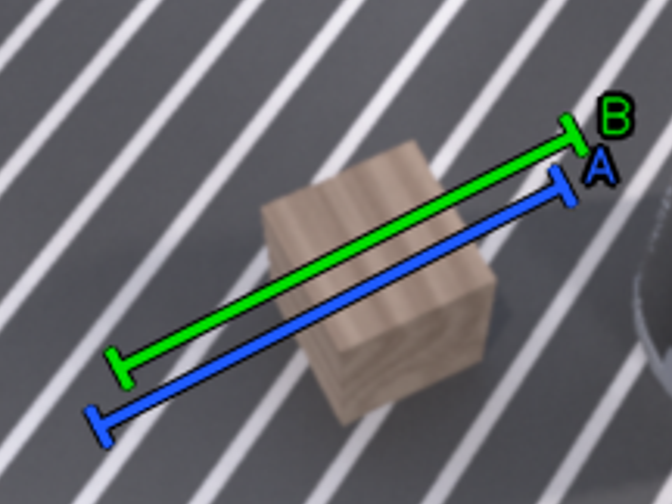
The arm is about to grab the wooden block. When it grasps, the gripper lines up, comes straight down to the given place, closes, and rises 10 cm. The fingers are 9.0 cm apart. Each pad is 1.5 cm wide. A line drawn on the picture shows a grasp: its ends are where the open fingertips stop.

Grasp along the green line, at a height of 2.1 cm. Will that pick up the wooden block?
Yes
